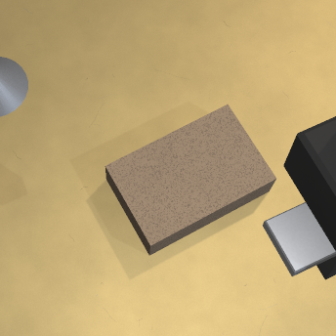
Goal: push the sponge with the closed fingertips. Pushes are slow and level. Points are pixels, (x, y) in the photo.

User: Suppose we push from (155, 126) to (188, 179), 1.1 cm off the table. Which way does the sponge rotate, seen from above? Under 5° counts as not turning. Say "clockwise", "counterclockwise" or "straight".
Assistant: straight

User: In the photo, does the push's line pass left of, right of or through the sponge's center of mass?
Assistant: Through it

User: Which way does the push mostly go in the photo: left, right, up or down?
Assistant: down
